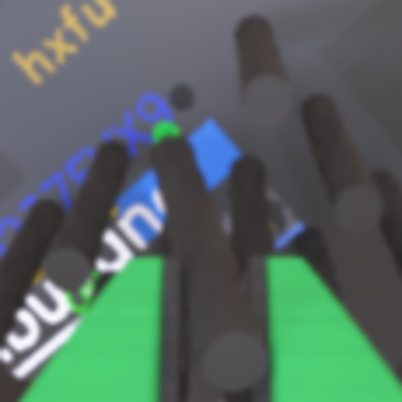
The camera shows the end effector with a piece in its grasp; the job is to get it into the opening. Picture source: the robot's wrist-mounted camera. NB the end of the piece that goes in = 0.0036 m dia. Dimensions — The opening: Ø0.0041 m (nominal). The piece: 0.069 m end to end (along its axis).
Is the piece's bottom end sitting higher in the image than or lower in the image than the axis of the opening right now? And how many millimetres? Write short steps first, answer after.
Leading end at (166,134), opening at (181,97)
Gap along the axis ≈ 28.5 mm
Pushed straight in, it lands at (174,98)
Its miss has a component of 0.8 px down in the image
Scale that way ≈ 6.4 px/mm
Offset = 0.8 / 6.4 = 0.1 mm
=> 0.1 mm lower
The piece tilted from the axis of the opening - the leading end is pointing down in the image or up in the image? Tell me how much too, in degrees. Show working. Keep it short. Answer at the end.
Leading end at (166,134)
50 mm back along its center line: (208,274)
If it were straight, that would be at (142,240)
The difference has a component of 35.6 px down in the image
At about 9.98 px/mm, that's 35.6 / 9.98 = 3.6 mm
Its back end leans asin(3.6 / 50) = 4° that way, so its leading end points up in the image
=> 4° up
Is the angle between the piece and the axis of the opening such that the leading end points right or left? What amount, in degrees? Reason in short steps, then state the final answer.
Leading end at (166,134)
50 mm back along its center line: (208,274)
If it were straight, that would be at (142,240)
The difference has a component of 65.8 px right
At about 10.42 px/mm, that's 65.8 / 10.42 = 6.3 mm
Its back end leans asin(6.3 / 50) = 7° that way, so its leading end points left
=> 7° left
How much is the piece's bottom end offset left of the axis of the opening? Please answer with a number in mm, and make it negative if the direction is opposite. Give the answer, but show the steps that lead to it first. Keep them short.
Leading end at (166,134), opening at (181,97)
Gap along the axis ≈ 28.5 mm
Pushed straight in, it lands at (174,98)
Its miss has a component of 7.7 px left
Scale that way ≈ 6.35 px/mm
Offset = 7.7 / 6.35 = 1.2 mm
=> 1.2
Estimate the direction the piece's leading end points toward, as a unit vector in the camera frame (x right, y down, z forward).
[-0.11, -0.43, 0.90]
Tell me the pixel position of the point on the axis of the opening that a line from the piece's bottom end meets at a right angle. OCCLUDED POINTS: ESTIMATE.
(175,133)
